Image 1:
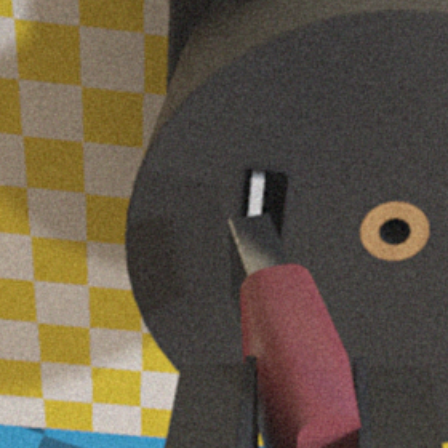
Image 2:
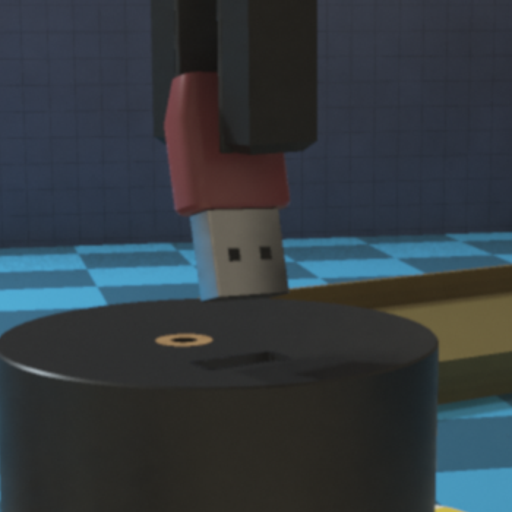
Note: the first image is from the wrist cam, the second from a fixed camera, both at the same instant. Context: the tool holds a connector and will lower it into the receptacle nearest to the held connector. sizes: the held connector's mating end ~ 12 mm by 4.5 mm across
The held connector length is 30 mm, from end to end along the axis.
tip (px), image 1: (249, 259)
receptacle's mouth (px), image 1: (261, 217)
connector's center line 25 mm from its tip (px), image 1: (310, 423)
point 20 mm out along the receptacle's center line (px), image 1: (251, 320)
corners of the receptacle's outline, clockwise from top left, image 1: (244, 168), (289, 173), (278, 263), (236, 259)
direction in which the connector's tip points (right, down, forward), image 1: [-0.28, -0.58, 0.77]
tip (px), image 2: (245, 298)
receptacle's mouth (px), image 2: (241, 360)
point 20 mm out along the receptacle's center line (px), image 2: (240, 215)
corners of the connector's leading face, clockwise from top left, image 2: (200, 303), (219, 298), (290, 293), (270, 298)
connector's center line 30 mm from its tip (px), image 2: (217, 80)
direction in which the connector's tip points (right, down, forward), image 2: [0.13, 0.99, -0.04]
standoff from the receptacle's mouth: 8.8 mm
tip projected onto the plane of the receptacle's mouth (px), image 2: (246, 361)
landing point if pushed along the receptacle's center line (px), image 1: (254, 218)
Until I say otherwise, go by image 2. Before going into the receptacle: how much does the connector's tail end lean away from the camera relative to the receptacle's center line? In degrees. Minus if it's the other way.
+15
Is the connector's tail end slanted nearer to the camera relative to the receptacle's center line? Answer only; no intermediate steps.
no
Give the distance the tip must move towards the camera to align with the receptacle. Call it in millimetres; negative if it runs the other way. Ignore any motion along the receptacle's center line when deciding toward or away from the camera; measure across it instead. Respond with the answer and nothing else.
-0.6
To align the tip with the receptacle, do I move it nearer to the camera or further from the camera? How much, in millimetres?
further, 0.6 mm
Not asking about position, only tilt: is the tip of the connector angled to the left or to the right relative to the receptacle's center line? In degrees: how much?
right, 7 degrees
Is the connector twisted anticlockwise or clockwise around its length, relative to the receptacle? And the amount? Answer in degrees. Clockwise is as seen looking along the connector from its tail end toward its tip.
anticlockwise, 6 degrees
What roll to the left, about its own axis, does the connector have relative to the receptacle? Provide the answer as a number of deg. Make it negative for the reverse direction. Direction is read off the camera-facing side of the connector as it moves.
-6
